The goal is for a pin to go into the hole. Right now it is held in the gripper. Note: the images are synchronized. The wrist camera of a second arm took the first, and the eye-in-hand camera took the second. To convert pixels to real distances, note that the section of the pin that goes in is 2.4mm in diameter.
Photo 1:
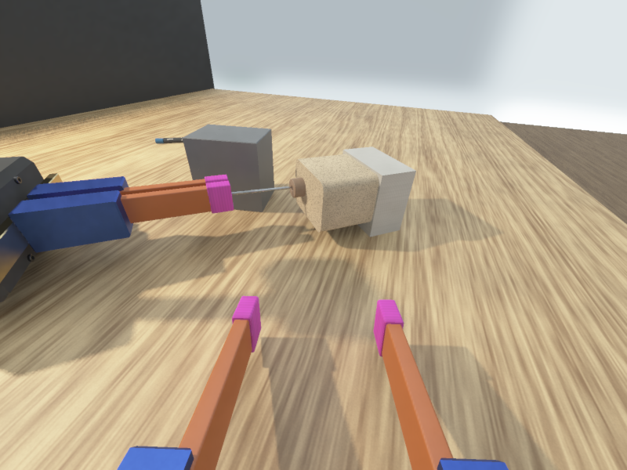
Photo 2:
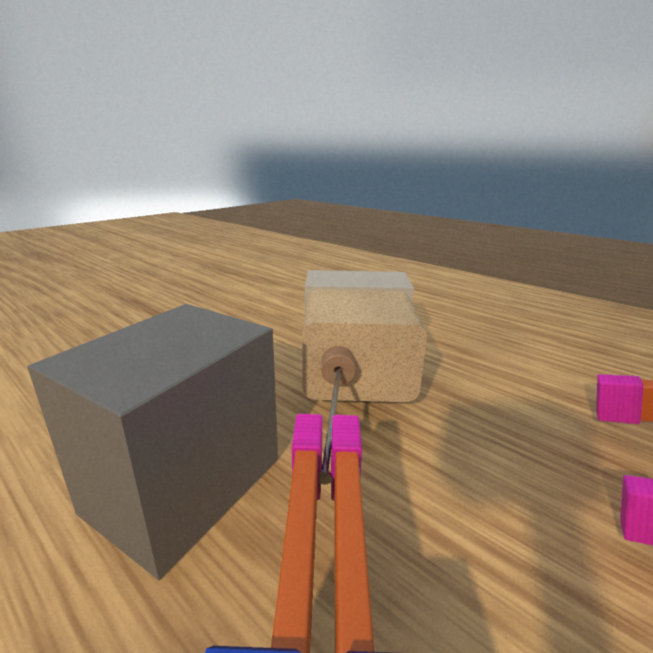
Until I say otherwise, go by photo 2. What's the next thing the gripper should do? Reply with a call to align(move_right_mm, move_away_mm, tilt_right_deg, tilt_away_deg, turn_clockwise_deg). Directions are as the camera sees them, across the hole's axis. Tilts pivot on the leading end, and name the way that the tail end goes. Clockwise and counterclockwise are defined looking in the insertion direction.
align(-0.1, 1.0, 5, 0, 0)
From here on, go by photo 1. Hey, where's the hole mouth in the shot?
[292, 188]
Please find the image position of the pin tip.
[291, 187]
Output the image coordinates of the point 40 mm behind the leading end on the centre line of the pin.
[244, 192]
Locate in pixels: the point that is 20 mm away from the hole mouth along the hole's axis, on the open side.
[269, 191]
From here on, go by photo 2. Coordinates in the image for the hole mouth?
[338, 370]
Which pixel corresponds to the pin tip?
[338, 369]
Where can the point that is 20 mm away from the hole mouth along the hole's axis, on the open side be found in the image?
[339, 394]
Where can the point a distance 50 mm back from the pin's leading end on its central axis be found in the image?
[329, 439]
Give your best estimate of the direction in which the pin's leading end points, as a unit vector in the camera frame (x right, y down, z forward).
[0.11, -0.40, 0.91]
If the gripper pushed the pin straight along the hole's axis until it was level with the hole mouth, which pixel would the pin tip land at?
[338, 369]
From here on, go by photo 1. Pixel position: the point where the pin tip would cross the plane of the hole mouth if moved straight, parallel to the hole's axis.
[292, 187]
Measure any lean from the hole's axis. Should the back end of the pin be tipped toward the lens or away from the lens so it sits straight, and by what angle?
Toward the lens, 4°
